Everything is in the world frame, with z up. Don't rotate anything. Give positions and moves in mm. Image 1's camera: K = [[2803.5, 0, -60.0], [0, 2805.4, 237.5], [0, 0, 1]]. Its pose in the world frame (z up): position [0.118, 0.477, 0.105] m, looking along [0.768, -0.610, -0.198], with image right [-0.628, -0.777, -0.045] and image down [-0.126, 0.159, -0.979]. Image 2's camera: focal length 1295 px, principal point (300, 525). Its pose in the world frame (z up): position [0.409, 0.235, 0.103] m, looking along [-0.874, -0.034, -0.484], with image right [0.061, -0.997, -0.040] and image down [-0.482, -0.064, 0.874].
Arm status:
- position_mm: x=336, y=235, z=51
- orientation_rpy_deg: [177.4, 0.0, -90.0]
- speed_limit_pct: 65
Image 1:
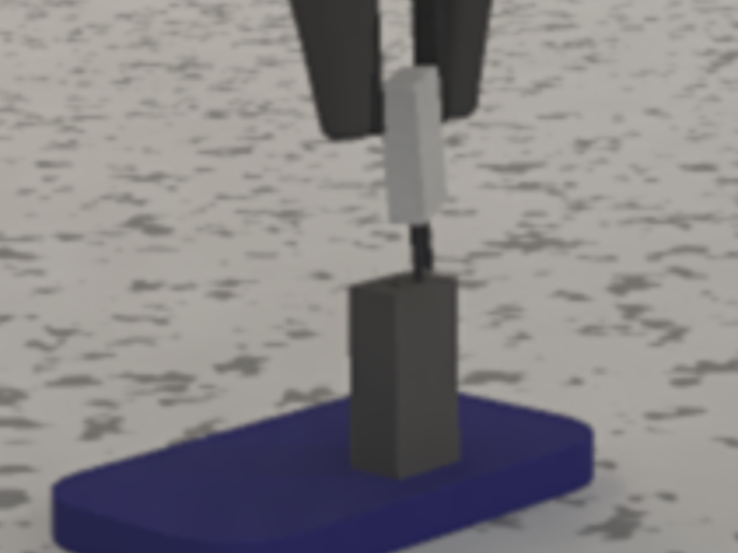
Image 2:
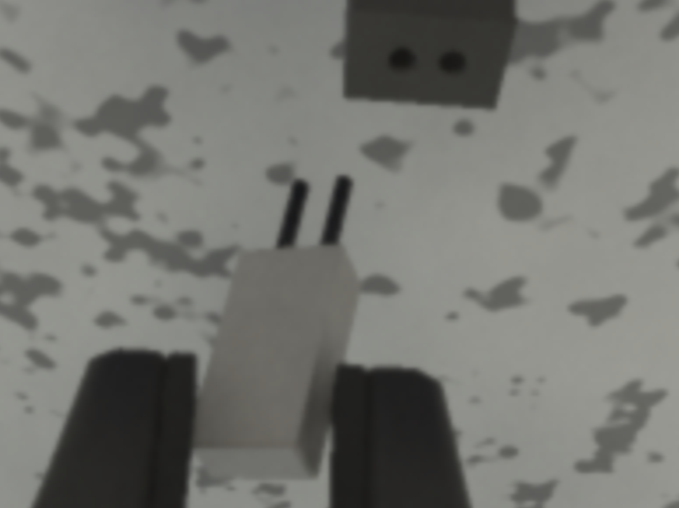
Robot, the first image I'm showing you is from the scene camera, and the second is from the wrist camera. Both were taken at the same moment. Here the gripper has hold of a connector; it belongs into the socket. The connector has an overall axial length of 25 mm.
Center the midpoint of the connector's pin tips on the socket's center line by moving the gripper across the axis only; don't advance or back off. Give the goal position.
x=345, y=228, z=51

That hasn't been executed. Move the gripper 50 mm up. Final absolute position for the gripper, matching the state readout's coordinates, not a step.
x=336, y=235, z=101
